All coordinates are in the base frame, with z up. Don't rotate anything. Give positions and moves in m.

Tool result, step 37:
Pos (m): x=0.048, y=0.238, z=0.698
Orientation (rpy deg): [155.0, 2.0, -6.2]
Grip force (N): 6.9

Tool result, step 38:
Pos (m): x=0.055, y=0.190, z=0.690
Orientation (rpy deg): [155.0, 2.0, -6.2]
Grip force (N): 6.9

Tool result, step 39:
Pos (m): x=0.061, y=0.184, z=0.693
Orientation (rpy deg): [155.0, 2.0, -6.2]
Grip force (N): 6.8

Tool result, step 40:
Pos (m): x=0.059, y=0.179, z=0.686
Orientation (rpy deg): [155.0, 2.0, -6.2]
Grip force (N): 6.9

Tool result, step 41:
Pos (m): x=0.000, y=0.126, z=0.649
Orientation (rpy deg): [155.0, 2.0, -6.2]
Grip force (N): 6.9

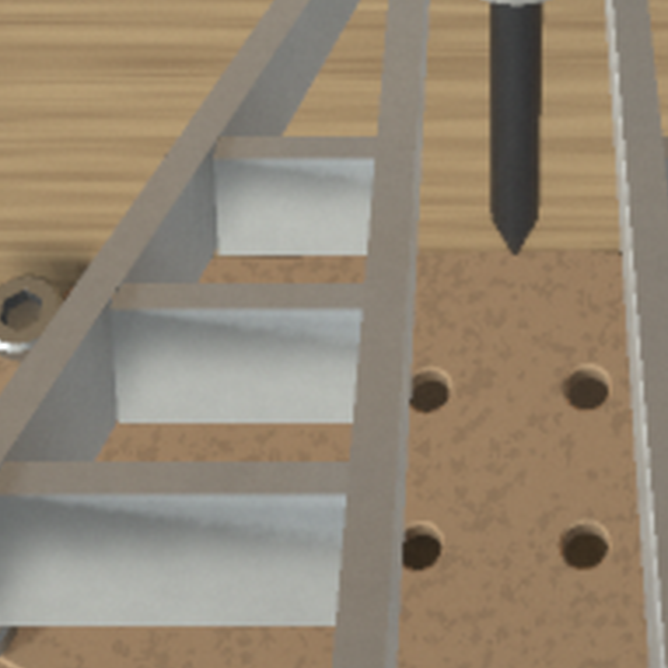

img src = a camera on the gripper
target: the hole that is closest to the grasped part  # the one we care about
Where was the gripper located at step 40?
x=0.059, y=0.179, z=0.686
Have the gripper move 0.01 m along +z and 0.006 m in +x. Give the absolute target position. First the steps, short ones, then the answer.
Now at x=0.000, y=0.126, z=0.649
Move by x=0.006, y=0.000, z=0.010
x: 0.000 + 0.006 = 0.006
y: 0.126 + 0.000 = 0.126
z: 0.649 + 0.010 = 0.659
So: x=0.006, y=0.126, z=0.659
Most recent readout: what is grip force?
6.9 N
